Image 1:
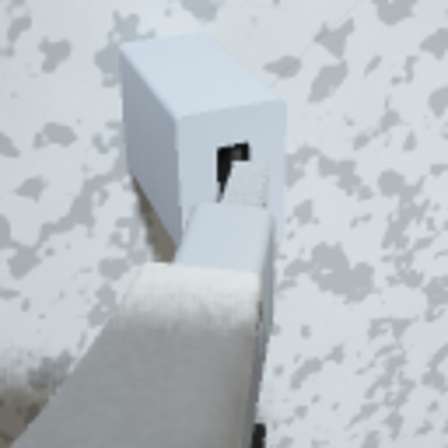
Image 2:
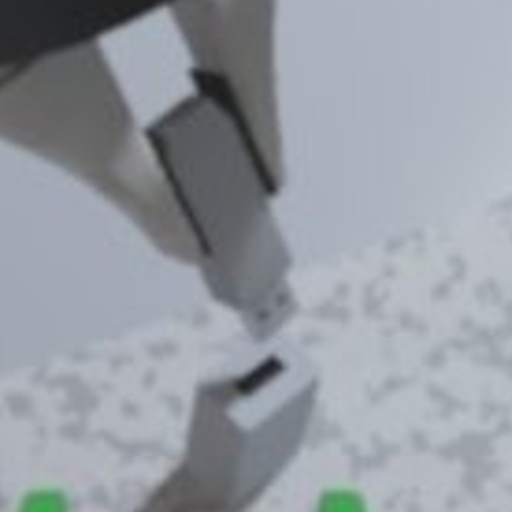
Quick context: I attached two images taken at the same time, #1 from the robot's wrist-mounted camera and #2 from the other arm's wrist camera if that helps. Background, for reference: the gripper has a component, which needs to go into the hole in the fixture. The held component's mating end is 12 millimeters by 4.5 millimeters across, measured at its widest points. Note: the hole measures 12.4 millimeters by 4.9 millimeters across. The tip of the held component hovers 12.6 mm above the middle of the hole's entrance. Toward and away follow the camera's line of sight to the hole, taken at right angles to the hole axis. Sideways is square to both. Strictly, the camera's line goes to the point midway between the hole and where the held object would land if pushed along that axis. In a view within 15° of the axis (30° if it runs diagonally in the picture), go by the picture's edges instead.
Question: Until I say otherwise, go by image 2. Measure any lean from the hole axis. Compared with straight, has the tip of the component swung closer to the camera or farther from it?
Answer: closer
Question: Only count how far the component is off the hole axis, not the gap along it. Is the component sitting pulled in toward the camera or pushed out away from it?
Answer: Pushed out away from the camera, 4.9 mm.
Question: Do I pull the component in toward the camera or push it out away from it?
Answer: Pull it in toward the camera, 4.9 mm.
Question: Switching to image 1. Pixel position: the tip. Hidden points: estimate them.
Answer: (252, 199)
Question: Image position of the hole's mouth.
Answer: (234, 183)
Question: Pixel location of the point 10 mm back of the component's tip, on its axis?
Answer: (238, 250)
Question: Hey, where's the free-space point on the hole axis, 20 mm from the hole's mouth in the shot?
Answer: (292, 253)
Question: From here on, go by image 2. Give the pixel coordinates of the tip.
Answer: (275, 325)
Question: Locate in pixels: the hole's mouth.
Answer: (260, 375)
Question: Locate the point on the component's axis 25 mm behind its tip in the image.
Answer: (231, 231)
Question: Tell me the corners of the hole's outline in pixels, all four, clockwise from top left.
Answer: (231, 384), (272, 352), (288, 367), (247, 399)
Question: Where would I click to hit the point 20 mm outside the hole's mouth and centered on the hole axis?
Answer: (272, 322)
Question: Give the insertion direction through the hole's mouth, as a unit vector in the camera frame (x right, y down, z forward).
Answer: [-0.09, 0.59, 0.80]
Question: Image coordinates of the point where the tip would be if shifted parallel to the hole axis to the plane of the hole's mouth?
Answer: (267, 358)
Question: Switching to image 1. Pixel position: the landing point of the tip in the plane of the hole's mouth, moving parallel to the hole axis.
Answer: (218, 159)
